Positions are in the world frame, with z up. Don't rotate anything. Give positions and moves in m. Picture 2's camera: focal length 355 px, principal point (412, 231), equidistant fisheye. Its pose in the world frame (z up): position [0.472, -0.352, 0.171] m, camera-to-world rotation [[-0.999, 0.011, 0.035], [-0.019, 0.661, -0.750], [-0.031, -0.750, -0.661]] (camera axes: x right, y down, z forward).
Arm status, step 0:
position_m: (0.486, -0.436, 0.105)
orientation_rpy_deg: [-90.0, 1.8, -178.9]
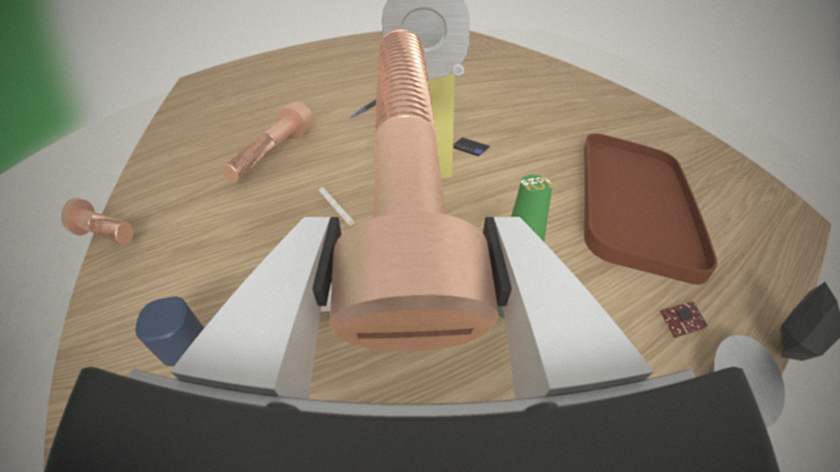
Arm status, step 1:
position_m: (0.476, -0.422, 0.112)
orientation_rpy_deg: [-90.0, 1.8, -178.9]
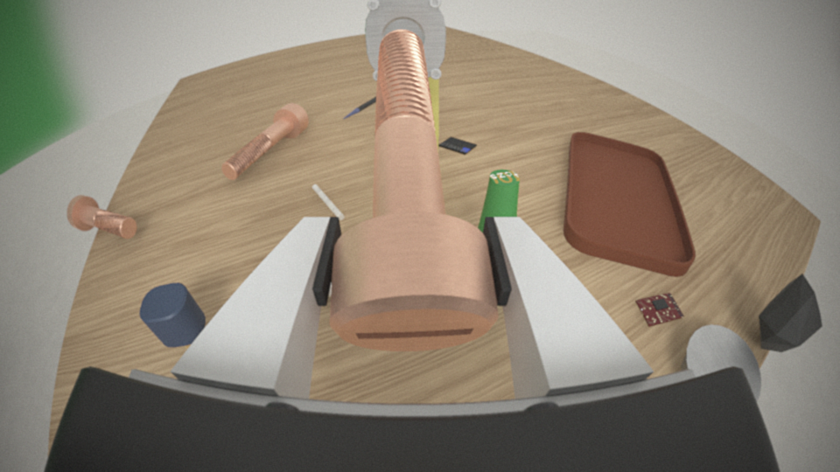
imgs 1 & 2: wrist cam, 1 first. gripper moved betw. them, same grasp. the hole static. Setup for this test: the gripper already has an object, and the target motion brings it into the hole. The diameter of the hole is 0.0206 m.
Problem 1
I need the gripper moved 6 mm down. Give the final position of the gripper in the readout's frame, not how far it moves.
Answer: (0.476, -0.422, 0.106)
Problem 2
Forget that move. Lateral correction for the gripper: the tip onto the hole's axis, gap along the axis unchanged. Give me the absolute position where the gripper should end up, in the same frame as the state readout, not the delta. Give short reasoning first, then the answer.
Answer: Now at (0.476, -0.422, 0.112)
Move by (0.000, 0.000, -0.001)
x: 0.476 + 0.000 = 0.476
y: -0.422 + 0.000 = -0.422
z: 0.112 - 0.001 = 0.111
Final answer: (0.476, -0.422, 0.111)
